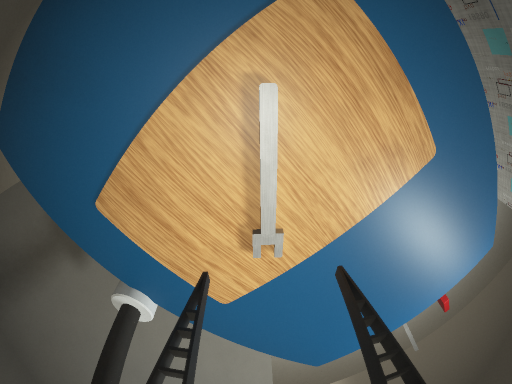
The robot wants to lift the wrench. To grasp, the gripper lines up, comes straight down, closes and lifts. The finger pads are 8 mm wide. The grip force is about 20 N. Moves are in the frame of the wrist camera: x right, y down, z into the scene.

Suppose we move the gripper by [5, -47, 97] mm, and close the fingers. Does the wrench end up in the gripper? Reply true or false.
false

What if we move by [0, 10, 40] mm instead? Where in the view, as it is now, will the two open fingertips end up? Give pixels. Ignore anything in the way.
[220, 268] and [317, 264]

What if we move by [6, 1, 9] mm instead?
[221, 273] and [339, 267]
